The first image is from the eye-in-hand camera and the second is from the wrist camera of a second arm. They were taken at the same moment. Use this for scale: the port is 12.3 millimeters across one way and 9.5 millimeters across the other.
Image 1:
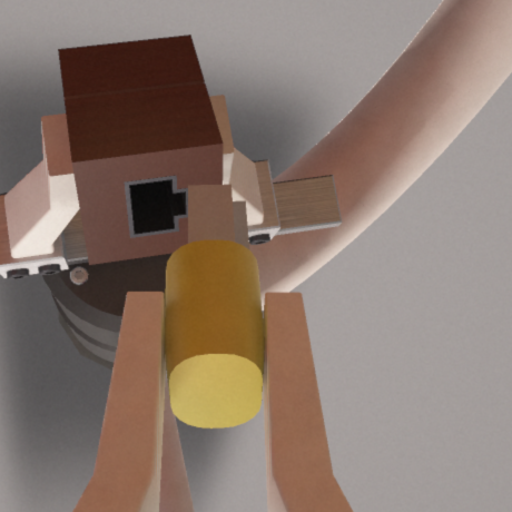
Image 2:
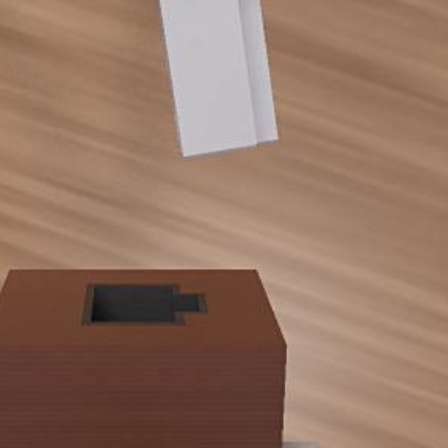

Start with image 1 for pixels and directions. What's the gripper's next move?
Tilt the grasped Ethernet plug's rear end 9° right and 8° to the far side, pivoting on its leading end. Move the grasped Ethernet plug 0.009 m left and 0.008 m to the far side. Then guide it straight in.

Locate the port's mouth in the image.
(152, 207)

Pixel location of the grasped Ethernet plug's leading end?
(210, 213)

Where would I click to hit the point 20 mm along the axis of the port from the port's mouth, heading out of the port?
(170, 297)

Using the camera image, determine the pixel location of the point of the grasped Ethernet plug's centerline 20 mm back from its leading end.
(213, 305)

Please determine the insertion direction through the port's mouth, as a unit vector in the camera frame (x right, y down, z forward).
[-0.20, -0.74, 0.64]

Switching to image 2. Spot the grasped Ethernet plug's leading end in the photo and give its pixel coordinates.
(216, 151)

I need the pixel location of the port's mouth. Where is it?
(133, 303)

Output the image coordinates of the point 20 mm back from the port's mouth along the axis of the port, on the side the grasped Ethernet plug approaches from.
(133, 71)

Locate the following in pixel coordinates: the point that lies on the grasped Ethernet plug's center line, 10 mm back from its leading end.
(200, 40)

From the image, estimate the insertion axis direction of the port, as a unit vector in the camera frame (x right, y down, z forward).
[0.00, 0.93, 0.36]

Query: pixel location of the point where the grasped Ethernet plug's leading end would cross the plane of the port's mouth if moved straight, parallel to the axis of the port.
(213, 277)

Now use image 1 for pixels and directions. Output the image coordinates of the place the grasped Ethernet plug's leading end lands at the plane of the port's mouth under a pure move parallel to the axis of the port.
(196, 161)

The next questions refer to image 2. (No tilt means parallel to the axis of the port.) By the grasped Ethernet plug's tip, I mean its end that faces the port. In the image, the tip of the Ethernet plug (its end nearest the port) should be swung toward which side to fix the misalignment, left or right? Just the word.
left

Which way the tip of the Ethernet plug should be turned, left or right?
It should be turned to the left.
